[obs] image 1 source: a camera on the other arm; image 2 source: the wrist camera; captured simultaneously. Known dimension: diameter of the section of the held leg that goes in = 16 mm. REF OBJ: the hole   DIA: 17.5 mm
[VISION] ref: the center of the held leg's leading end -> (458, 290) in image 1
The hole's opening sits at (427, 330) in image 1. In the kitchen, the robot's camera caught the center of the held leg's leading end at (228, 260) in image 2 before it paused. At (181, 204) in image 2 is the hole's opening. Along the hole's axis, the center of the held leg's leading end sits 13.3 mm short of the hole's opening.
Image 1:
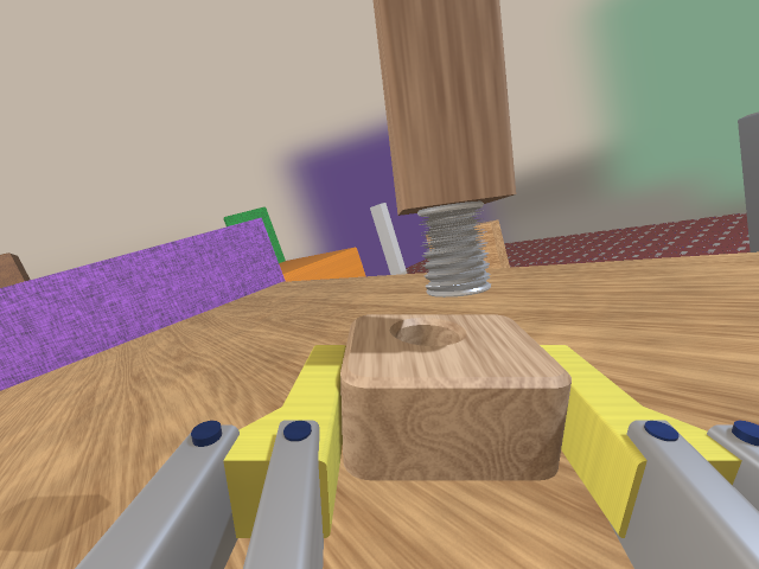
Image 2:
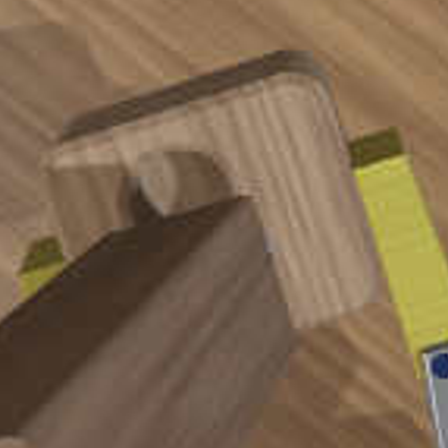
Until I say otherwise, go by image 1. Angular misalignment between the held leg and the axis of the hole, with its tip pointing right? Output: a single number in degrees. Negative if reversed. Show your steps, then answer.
Tip at (458, 290)
50 mm back along its center line: (435, 72)
If it were straight, that would be at (472, 59)
The difference has a component of 35.7 px left
At about 4.73 px/mm, that's 35.7 / 4.73 = 7.5 mm
Its back end leans asin(7.5 / 50) = 9° that way, so its tip points right
So: 9
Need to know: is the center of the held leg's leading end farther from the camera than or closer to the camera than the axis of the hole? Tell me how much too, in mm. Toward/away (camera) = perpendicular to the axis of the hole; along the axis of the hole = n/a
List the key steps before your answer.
Image 1: tip at (458, 290), hole at (427, 330)
Image 2: tip at (228, 260), hole at (181, 204)
Let g be the gap along the axis, d the offset away from image 1's camera, and s the offset to the right in image 1
s ≈ 7.3 mm
In image 1 it looks 10.0 mm out along the axis: 0.93 g + 0.36 d - 0.01 s = 10.0
In image 2 it looks 6.4 mm out along the axis: 0.27 g - 0.89 d - 0.37 s = 6.4
Solving: g = 13.2 mm, d = -6.2 mm
So: closer, 6.2 mm
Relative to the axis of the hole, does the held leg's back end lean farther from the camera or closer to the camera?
farther
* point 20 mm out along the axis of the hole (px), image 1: (430, 258)
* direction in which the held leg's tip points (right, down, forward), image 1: [0.13, 0.98, 0.14]
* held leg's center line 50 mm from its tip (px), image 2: (146, 356)
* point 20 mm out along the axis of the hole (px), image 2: (172, 240)
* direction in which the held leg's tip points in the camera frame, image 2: [0.16, -0.28, 0.95]
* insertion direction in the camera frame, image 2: [0.00, -0.35, 0.94]
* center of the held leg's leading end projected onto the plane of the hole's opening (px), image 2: (231, 235)
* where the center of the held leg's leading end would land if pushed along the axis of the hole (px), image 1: (455, 341)
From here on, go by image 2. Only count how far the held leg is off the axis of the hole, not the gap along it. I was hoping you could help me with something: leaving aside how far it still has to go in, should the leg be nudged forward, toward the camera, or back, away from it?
forward
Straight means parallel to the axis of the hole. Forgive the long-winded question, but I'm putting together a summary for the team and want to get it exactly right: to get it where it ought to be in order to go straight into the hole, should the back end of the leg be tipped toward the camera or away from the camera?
Away
